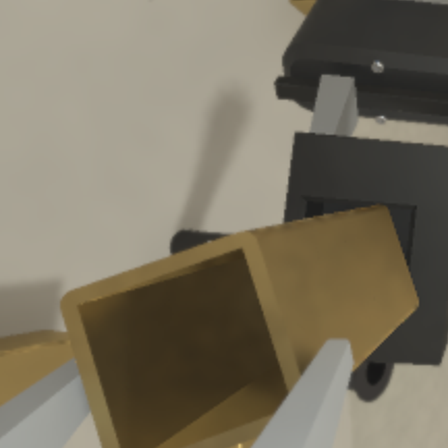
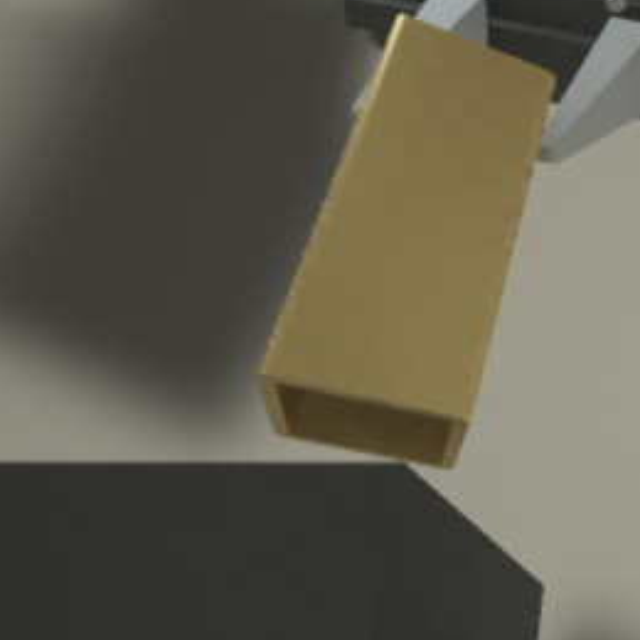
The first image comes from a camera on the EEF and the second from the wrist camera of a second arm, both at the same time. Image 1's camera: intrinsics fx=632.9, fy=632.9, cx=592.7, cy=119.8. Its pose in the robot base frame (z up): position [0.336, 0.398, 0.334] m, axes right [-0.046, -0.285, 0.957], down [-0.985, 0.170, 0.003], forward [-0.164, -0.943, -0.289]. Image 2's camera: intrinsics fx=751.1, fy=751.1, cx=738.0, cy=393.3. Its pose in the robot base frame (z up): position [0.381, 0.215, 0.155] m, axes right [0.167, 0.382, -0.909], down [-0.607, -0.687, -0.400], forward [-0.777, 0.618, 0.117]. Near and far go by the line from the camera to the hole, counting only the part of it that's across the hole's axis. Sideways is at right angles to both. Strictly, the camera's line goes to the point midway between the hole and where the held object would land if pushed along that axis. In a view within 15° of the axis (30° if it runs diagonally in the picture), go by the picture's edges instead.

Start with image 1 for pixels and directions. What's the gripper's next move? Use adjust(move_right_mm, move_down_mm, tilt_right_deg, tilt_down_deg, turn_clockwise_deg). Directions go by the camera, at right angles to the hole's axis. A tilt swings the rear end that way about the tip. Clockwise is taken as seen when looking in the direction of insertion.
adjust(-3.8, -1.3, 4, 1, 25)
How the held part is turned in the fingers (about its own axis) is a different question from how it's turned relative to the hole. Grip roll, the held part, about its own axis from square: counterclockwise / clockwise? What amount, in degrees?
Counterclockwise, 19°
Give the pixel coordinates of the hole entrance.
[352, 257]
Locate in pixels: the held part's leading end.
[349, 273]
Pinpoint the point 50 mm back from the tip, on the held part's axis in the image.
[261, 317]
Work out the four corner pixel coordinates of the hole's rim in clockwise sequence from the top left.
[305, 201], [410, 210], [399, 312], [292, 306]
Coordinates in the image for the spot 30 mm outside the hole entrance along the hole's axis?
[322, 277]
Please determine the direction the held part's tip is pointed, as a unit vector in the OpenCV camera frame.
[-0.05, 0.08, 1.00]
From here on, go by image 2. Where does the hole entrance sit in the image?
[363, 542]
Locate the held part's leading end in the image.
[367, 428]
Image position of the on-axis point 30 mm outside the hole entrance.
[401, 369]
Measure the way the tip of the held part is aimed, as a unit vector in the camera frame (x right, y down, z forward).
[-0.08, 0.90, -0.42]
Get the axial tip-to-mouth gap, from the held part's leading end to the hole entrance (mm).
19.4 mm
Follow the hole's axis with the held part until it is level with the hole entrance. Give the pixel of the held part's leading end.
[340, 544]
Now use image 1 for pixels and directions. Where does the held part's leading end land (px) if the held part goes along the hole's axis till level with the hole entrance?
[365, 261]
